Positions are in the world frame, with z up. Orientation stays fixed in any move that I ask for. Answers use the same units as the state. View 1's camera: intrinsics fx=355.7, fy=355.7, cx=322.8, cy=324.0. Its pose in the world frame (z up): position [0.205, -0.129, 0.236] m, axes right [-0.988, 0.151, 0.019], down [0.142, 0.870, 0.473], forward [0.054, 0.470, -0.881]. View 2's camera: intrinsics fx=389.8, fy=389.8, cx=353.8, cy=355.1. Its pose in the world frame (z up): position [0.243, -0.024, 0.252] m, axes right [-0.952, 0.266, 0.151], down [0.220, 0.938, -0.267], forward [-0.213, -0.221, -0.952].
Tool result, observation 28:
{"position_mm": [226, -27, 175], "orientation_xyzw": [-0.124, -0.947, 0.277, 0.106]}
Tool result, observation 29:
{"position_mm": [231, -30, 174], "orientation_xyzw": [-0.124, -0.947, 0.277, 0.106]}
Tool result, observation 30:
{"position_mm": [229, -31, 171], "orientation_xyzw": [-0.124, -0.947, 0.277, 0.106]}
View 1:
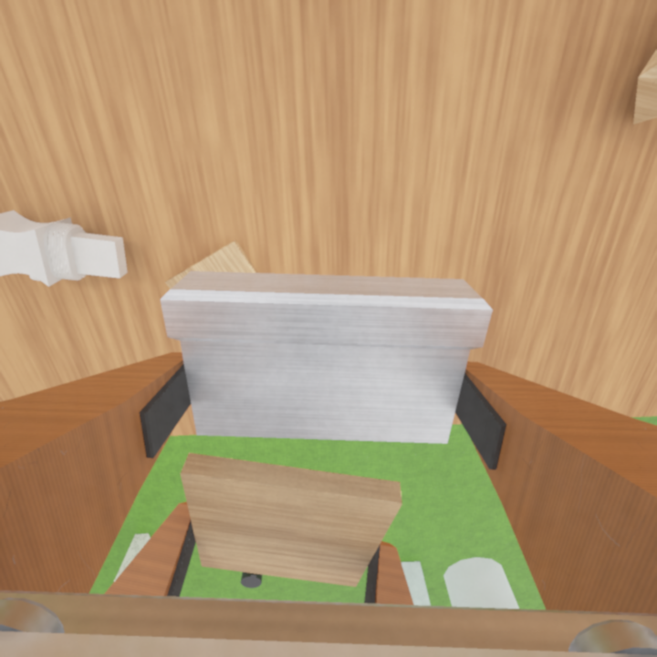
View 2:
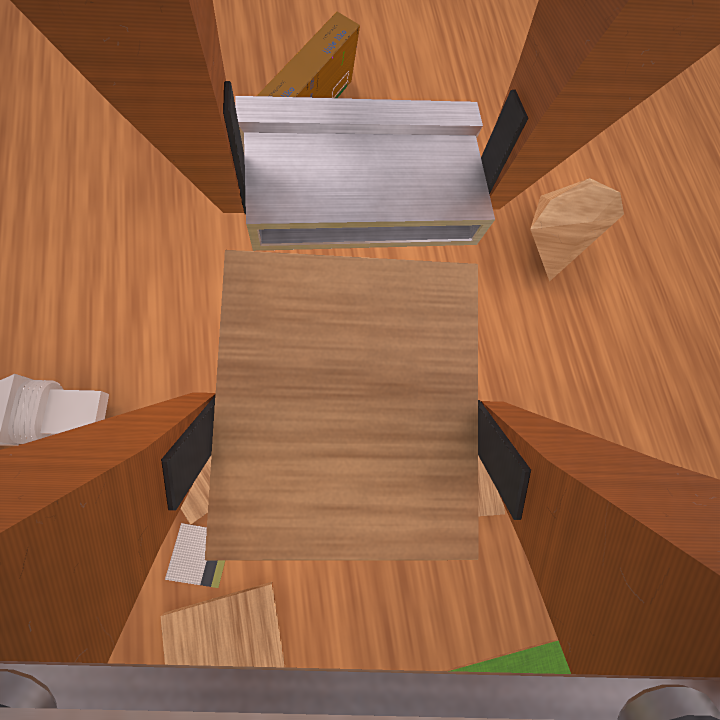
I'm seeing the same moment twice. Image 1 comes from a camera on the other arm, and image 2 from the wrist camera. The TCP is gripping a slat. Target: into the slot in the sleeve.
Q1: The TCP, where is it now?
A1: [229, -31, 171]
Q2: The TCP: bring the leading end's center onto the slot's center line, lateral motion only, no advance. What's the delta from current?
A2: [-6, 1, -7]
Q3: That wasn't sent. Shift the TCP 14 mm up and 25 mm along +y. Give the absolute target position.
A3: [229, -6, 185]
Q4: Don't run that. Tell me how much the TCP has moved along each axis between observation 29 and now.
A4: [-2, -1, -3]
